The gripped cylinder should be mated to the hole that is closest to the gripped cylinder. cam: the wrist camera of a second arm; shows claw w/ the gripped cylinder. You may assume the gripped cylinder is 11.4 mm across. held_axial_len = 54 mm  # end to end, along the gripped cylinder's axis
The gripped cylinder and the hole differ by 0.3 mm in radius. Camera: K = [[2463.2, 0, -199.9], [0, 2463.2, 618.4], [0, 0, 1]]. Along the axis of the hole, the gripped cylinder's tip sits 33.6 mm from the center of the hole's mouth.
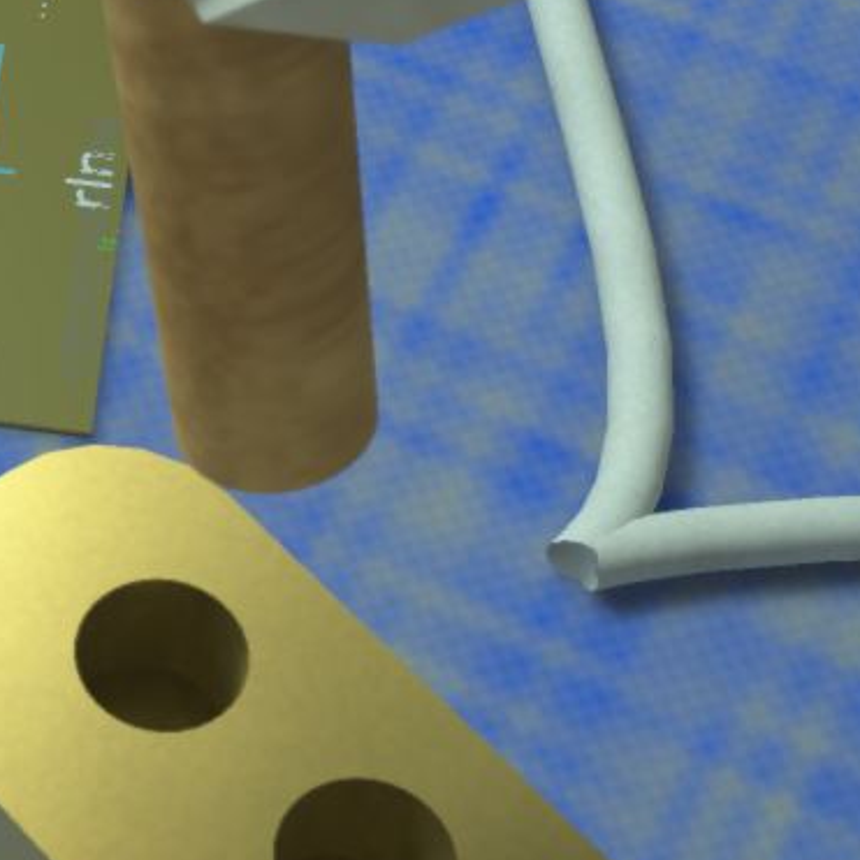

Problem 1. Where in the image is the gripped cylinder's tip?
(275, 419)
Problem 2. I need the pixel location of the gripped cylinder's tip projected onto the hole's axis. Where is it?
(222, 375)
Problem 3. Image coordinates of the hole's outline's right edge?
(247, 674)
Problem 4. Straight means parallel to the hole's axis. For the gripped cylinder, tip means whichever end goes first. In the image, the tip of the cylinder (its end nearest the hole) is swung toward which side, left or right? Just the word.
right
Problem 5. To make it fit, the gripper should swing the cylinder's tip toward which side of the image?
Left
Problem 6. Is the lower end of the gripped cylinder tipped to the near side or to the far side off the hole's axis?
near side
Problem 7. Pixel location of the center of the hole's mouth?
(161, 654)
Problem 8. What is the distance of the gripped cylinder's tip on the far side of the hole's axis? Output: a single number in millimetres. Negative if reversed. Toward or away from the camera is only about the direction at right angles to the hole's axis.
-2.2
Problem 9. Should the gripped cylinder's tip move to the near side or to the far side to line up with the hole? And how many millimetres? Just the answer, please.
far side, 2.2 mm
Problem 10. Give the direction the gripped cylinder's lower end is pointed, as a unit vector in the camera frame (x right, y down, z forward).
[0.23, 0.64, 0.73]
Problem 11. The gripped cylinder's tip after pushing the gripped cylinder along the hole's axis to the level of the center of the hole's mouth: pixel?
(204, 693)
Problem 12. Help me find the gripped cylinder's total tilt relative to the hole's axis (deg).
17°
